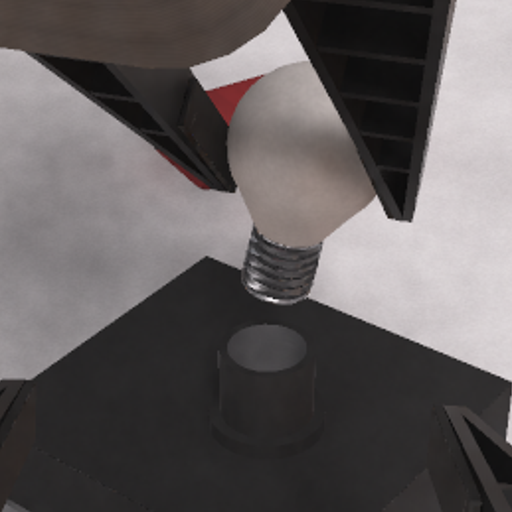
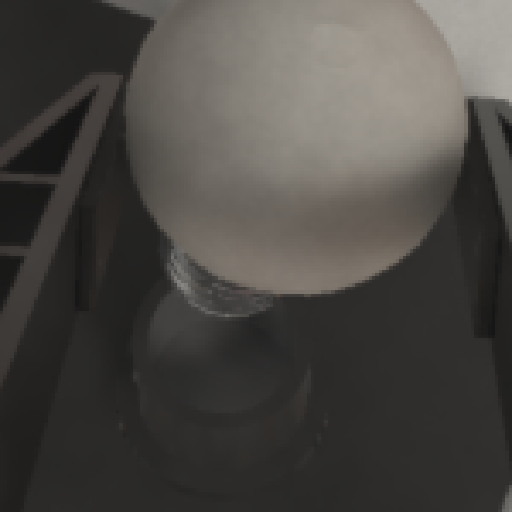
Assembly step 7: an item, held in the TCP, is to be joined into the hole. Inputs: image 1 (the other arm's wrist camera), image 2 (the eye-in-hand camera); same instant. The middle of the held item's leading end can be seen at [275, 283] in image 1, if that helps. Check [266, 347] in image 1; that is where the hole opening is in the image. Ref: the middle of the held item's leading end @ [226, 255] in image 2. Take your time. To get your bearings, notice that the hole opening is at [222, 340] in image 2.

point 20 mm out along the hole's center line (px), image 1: [267, 246]
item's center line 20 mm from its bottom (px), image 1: [300, 183]
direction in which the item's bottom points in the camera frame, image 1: [-0.14, 0.77, 0.63]
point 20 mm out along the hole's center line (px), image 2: [220, 257]
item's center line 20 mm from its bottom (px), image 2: [275, 160]
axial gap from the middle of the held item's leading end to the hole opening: 10.2 mm
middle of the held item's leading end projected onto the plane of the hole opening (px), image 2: [226, 297]
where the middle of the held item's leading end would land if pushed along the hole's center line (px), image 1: [275, 333]
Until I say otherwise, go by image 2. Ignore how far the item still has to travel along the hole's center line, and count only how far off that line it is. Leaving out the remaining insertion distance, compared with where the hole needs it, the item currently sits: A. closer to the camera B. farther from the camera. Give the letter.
B
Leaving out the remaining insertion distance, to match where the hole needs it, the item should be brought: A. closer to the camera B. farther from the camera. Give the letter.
A
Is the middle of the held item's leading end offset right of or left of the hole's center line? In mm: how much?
0.4 mm right
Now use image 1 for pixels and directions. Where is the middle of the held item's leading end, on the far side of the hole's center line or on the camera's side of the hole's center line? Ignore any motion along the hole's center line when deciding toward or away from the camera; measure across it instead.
far side
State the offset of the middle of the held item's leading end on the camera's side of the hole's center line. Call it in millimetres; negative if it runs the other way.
-3.8
